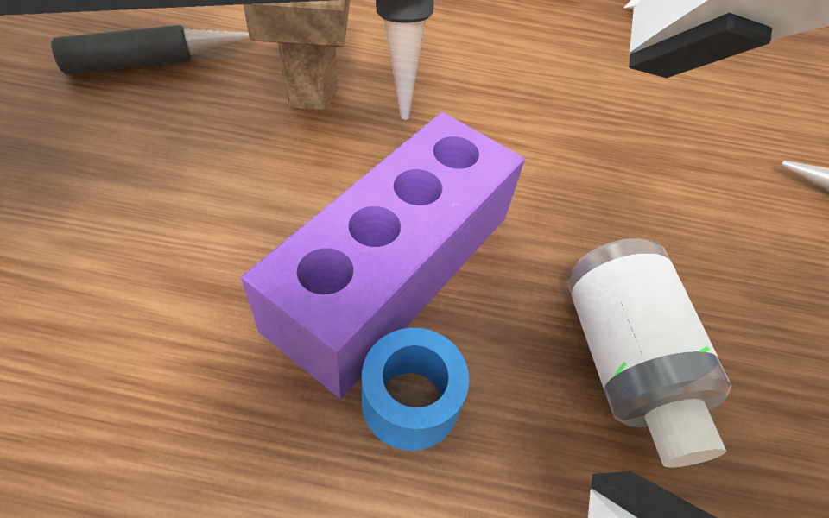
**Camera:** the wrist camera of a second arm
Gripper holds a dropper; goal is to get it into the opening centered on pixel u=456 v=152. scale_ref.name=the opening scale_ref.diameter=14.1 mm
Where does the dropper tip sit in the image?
(404, 117)
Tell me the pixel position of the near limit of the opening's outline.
(454, 168)
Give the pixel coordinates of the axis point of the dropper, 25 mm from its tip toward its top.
(404, 21)
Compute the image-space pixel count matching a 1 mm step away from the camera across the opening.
2.3
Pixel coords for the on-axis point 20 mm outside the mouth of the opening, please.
(466, 98)
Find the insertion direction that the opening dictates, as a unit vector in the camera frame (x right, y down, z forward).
[-0.08, 0.58, 0.81]
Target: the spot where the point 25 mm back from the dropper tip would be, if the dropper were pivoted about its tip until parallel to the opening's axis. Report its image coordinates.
(411, 33)
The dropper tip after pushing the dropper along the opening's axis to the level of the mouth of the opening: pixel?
(401, 160)
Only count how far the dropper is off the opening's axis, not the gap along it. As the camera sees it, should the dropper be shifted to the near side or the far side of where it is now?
the far side
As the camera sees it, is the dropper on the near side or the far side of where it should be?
the near side
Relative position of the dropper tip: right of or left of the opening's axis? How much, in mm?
left, 15.9 mm
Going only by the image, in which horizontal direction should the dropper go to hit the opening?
Rightward
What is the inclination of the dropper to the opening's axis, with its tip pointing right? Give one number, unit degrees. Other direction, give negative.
5
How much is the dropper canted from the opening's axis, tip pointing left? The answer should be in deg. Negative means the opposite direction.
-5
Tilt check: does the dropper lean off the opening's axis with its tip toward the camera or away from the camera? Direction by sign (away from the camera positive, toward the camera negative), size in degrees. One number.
-15
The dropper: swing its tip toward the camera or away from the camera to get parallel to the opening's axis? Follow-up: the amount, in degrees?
away, 15°
